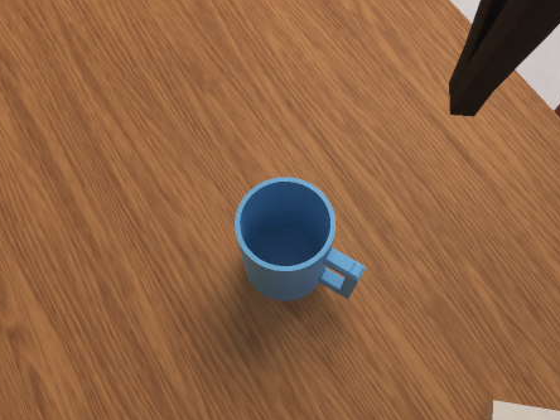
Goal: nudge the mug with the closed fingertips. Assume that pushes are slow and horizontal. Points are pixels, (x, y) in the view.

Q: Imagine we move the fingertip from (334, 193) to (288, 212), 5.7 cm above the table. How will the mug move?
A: It slides, and turns counterclockwise by about 30° (seen from above).
